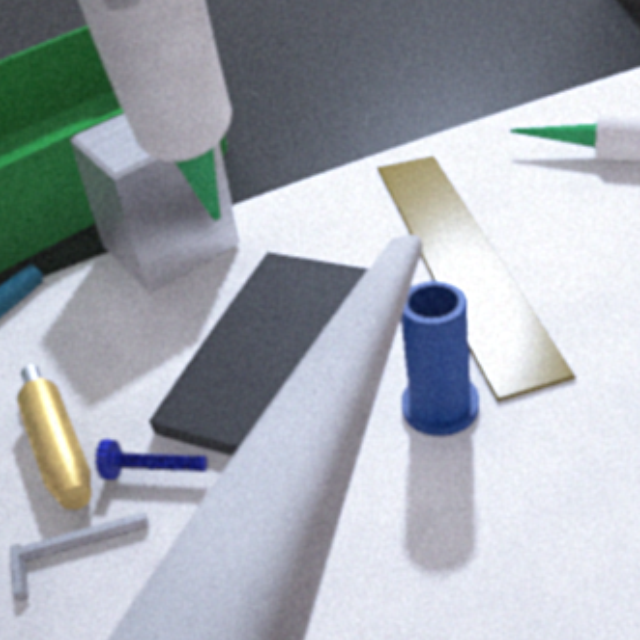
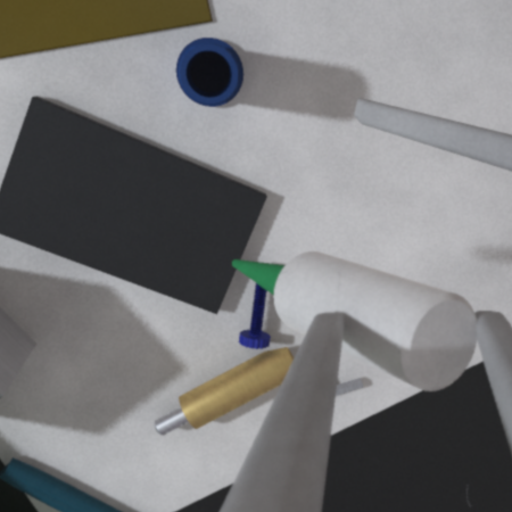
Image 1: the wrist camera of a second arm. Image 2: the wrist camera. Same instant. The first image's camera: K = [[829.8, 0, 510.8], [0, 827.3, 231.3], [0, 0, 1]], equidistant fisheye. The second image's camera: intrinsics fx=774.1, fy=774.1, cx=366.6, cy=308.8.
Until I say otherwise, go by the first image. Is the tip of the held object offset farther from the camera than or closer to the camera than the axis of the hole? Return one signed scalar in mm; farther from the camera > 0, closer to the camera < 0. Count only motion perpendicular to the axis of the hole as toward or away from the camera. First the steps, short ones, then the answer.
Tip at (216, 216), hole at (433, 301)
Gap along the axis ≈ 30.1 mm
Pushed straight in, it lands at (246, 335)
Its miss has a component of 4.6 px closer to the camera
Scale that way ≈ 3.17 px/mm
Offset = 4.6 / 3.17 = 1.5 mm
=> -1.5

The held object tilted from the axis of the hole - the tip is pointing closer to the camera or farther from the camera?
Farther
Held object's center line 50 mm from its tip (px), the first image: (154, 36)
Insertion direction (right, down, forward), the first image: [-0.01, 0.81, 0.59]
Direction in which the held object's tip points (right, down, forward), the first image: [-0.12, 0.47, 0.87]
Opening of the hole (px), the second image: (209, 74)
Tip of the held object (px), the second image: (235, 263)
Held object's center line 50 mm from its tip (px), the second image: (369, 314)
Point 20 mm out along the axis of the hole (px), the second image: (208, 75)
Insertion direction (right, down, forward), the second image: [-0.18, -0.30, 0.94]
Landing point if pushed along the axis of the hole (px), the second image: (232, 234)
